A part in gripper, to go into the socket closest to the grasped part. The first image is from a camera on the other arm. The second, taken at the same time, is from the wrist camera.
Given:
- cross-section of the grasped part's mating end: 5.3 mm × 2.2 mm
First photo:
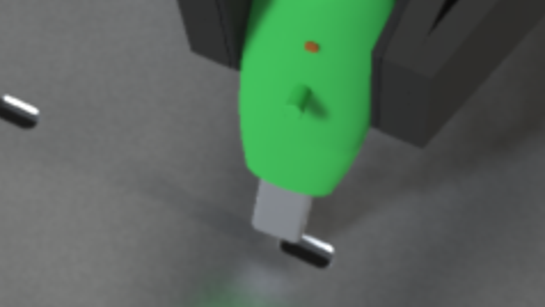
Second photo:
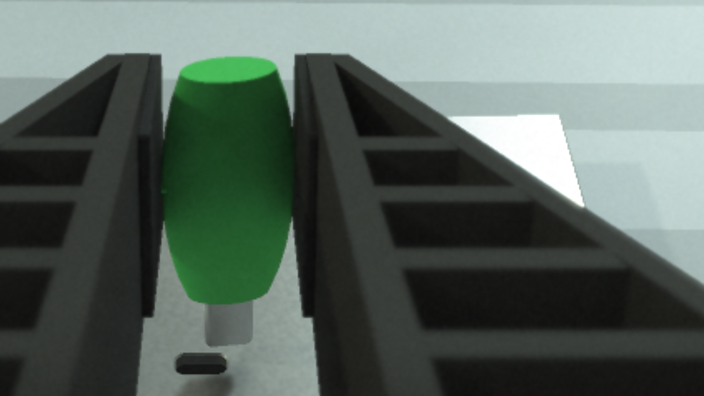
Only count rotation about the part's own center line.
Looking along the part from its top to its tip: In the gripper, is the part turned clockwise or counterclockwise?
Counterclockwise
